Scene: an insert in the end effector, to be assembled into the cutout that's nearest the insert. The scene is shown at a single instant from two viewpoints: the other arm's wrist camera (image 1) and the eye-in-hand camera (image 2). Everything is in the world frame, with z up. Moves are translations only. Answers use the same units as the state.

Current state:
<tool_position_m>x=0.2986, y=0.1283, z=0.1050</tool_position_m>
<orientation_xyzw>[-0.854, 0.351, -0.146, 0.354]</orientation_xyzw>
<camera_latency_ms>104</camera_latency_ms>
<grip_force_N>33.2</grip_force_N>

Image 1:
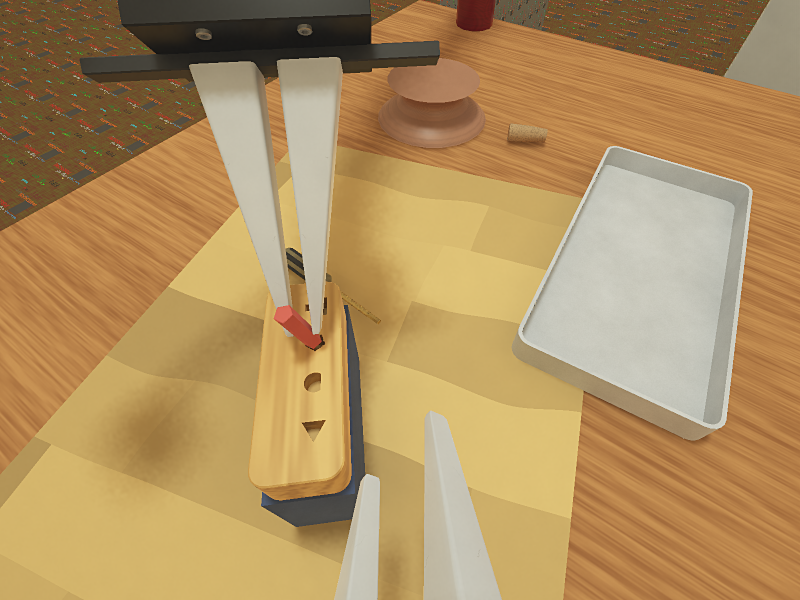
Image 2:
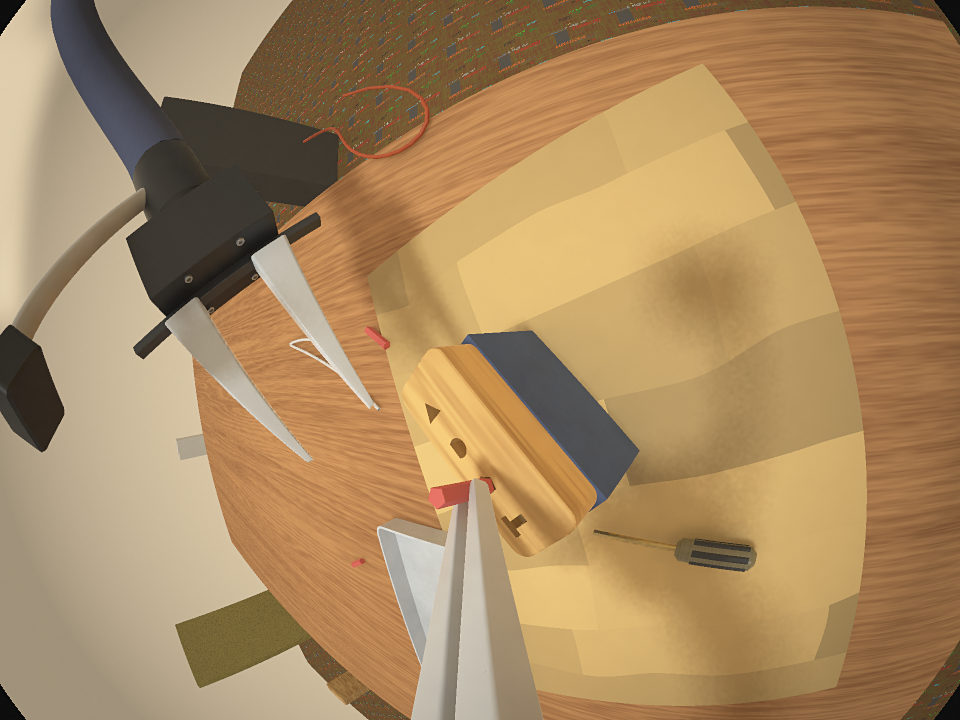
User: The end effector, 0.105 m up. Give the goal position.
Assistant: x=0.2986, y=0.1283, z=0.2100

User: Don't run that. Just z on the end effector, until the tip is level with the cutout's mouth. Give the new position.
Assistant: x=0.2986, y=0.1283, z=0.1039
